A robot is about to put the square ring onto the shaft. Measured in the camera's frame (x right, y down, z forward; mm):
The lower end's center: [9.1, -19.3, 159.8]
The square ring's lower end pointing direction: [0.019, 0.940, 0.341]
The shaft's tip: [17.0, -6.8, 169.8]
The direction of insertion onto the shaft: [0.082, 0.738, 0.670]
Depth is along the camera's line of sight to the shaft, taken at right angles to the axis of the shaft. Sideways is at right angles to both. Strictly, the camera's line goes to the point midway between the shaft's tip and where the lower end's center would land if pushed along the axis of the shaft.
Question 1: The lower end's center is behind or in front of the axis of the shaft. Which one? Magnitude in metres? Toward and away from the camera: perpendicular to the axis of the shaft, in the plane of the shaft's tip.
Behind, 0.0008 m
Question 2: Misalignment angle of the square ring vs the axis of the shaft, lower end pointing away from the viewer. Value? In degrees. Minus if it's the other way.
-22
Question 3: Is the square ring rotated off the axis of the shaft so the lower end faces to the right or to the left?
Left
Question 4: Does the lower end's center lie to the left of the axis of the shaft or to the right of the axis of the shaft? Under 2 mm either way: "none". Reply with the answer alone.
Left
